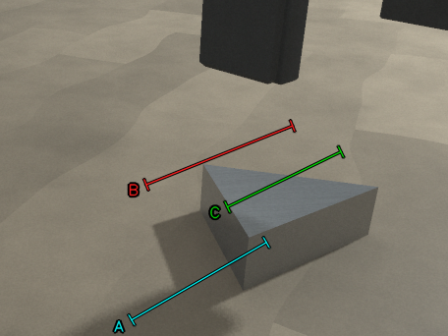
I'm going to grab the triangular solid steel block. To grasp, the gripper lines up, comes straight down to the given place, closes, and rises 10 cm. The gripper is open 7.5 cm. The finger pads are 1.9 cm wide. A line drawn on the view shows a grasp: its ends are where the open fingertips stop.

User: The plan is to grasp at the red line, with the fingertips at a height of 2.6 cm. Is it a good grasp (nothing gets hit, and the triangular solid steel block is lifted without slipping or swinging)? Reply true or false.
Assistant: false
